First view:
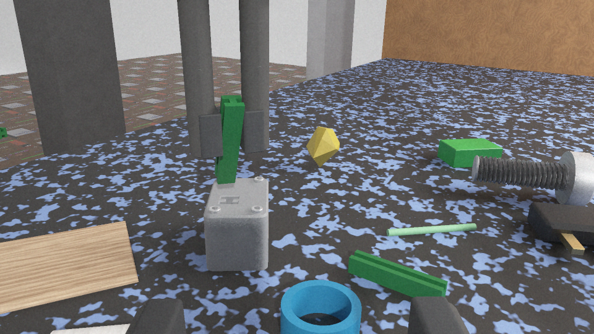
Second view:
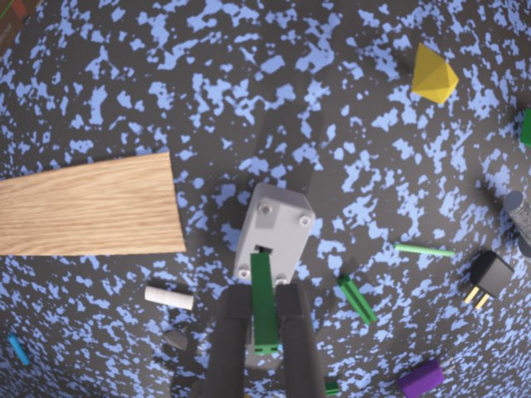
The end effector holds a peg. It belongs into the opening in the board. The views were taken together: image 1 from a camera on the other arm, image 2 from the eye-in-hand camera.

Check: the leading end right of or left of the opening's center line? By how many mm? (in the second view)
1 mm left
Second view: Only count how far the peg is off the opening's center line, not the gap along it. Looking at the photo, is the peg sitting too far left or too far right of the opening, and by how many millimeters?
Too far left, 1 mm
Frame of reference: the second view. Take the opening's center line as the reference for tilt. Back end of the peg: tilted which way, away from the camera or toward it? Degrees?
Away from the camera, 20.5°
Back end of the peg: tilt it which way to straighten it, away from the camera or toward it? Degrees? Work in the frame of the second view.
Toward the camera, 20.5°
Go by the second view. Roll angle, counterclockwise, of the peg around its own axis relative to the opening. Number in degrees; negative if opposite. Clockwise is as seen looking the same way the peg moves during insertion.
17.7
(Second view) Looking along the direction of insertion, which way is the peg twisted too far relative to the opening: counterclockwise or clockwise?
counterclockwise
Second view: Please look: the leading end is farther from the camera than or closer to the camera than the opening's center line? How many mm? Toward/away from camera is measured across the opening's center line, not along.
4 mm closer
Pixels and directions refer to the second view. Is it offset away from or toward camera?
Toward
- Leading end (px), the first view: (224, 177)
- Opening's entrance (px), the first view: (229, 199)
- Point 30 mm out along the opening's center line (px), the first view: (227, 146)
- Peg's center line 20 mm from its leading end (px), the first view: (227, 148)
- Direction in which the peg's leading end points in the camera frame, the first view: [-0.19, 0.75, 0.63]
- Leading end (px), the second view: (259, 259)
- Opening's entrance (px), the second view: (261, 254)
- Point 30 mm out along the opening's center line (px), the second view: (262, 286)
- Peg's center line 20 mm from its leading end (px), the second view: (262, 292)
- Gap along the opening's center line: 11 mm
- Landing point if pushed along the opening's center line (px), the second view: (259, 248)
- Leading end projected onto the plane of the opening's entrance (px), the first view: (225, 197)
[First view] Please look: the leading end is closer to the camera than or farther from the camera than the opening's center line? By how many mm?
3 mm farther
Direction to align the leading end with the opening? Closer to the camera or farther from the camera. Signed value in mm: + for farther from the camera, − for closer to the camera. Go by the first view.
-3
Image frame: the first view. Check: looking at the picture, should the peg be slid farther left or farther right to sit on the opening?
Farther right
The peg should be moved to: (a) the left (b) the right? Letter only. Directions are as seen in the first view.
b
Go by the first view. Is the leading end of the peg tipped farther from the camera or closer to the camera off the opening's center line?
Farther
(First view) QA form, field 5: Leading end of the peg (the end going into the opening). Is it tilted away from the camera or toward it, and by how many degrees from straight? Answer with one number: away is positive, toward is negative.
19.7°
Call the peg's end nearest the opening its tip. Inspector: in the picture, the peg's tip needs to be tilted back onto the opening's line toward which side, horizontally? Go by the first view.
Right
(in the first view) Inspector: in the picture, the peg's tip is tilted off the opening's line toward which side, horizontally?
Left
